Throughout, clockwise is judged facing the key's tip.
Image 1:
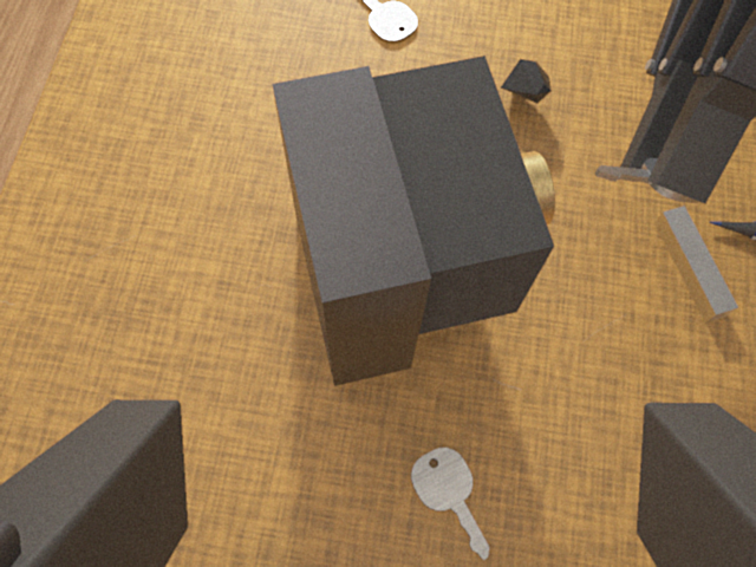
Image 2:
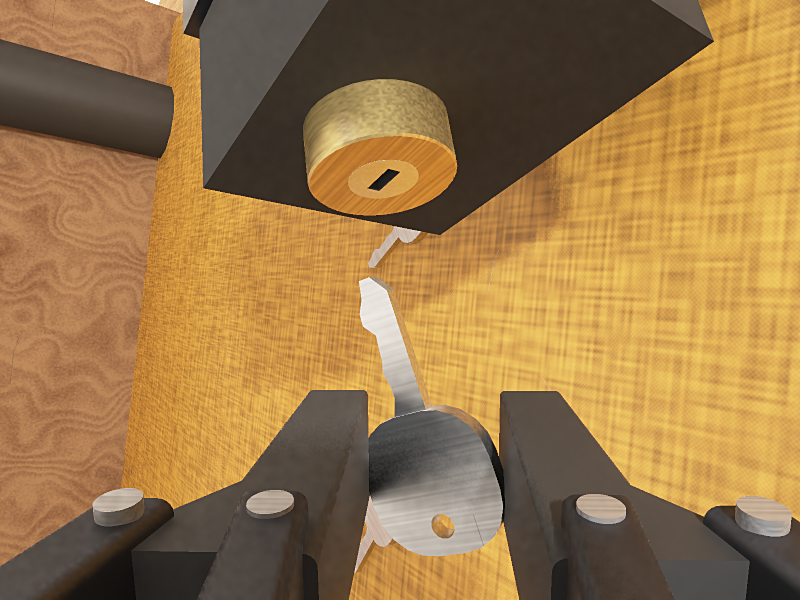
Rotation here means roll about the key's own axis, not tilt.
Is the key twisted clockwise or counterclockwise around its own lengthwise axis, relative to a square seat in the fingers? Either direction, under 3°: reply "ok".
Clockwise
